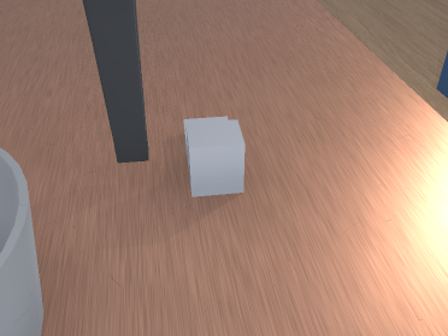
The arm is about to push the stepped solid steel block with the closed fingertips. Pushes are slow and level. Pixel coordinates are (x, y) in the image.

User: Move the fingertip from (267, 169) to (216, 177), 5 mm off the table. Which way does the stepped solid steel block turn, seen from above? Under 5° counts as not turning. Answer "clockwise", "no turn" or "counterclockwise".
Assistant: clockwise
